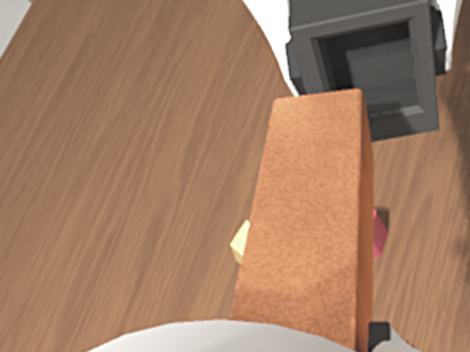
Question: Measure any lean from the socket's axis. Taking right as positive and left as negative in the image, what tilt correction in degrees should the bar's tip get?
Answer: -3°

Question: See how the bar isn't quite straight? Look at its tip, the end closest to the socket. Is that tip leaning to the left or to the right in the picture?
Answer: Right

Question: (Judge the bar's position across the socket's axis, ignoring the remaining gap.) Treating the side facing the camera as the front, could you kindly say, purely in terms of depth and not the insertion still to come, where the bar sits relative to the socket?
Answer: Behind it

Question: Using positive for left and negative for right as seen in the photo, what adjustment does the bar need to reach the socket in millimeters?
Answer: -16 mm

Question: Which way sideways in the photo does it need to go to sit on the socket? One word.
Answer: right

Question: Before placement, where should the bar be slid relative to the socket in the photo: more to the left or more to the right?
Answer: It should be slid more to the right.

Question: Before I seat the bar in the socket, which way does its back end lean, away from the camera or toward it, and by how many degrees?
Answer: Toward the camera, by 2 degrees.

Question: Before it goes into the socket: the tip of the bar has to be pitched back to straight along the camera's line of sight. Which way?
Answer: Toward the lens

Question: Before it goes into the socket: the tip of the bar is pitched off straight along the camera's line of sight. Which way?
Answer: Away from the lens

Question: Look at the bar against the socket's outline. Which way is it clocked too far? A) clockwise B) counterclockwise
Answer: A

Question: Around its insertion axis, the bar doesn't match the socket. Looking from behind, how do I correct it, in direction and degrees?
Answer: Counter-clockwise by 2°

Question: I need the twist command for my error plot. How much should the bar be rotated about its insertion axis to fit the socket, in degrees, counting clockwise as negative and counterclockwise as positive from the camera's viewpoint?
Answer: 2°
